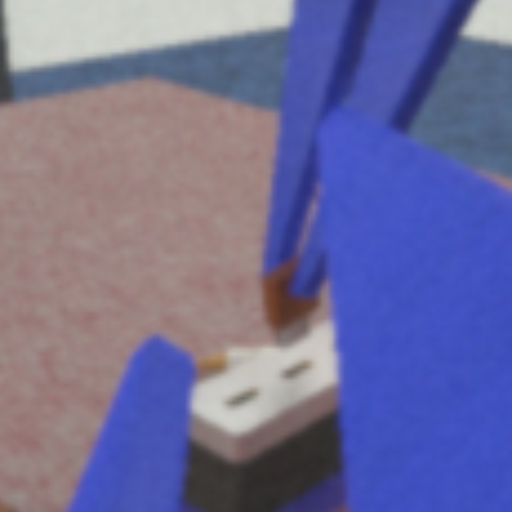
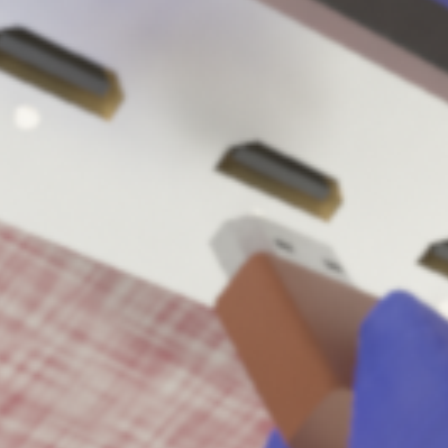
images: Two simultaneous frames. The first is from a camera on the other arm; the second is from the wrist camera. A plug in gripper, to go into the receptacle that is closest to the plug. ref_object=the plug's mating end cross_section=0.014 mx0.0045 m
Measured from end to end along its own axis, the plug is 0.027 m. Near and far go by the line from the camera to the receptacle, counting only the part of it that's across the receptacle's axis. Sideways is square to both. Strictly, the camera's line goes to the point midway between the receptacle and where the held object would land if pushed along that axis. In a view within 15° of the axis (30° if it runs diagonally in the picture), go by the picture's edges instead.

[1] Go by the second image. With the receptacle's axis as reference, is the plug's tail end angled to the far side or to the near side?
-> Far side

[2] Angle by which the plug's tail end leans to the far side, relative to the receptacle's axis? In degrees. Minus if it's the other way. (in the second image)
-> 7

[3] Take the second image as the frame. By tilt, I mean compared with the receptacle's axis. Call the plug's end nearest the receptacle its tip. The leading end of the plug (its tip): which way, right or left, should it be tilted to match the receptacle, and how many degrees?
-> Right, 3°

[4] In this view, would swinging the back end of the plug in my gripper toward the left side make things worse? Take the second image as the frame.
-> No

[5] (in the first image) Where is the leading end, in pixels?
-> x=295, y=339

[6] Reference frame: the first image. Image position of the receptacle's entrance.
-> x=297, y=369

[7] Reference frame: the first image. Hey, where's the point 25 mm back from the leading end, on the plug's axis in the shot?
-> x=289, y=273

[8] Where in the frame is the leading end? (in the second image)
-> x=278, y=246

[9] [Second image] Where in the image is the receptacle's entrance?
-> x=284, y=178

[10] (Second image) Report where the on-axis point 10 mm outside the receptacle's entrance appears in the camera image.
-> x=313, y=235

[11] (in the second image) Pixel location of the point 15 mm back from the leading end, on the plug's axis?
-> x=338, y=350

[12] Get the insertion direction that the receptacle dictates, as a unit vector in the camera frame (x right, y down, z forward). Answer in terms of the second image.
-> [-0.26, -0.61, 0.74]

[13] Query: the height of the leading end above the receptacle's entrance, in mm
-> 9.4 mm

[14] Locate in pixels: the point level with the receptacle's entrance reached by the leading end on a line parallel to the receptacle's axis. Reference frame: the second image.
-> x=253, y=192

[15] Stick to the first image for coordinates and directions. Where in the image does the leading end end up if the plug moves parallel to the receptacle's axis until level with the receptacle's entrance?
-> x=295, y=364
